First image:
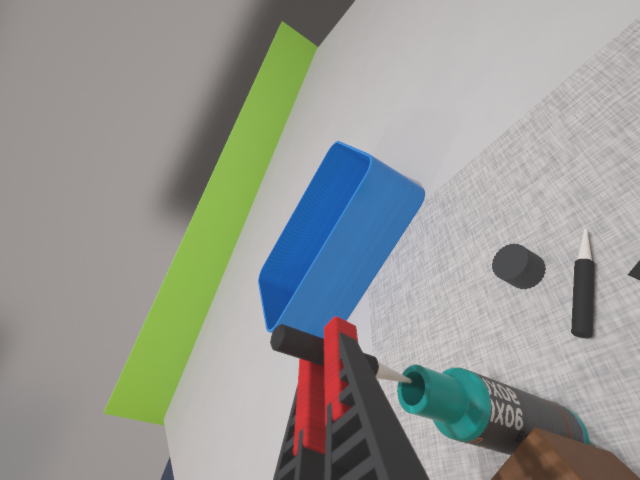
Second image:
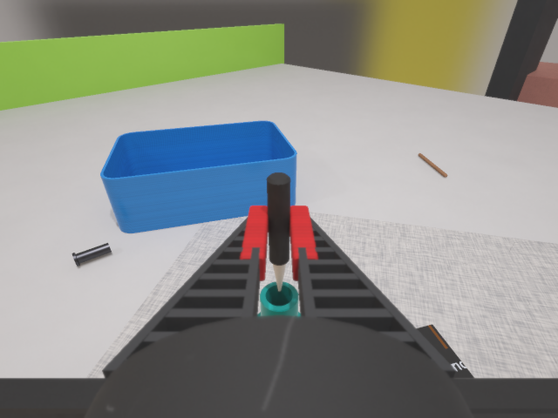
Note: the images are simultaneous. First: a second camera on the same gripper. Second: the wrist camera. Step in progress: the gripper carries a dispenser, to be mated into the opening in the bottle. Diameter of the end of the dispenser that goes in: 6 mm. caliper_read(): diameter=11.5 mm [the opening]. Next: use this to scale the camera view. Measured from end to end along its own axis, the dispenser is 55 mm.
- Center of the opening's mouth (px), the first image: [412, 388]
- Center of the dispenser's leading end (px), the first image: [410, 381]
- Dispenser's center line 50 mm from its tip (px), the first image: [289, 340]
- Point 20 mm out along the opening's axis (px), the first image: [368, 373]
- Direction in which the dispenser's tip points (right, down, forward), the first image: [0.83, 0.40, 0.38]
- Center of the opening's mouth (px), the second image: [279, 295]
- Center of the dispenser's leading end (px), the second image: [279, 290]
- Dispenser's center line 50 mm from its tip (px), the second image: [278, 189]
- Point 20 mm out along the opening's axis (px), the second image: [278, 259]
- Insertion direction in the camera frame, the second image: [0.01, 0.83, 0.55]
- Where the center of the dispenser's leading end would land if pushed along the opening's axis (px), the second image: [279, 290]
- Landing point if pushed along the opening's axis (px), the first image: [410, 381]
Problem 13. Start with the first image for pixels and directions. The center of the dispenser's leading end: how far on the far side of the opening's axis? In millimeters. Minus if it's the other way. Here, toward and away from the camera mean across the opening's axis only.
2
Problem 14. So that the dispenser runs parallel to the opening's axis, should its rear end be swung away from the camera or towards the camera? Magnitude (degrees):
0.0 degrees
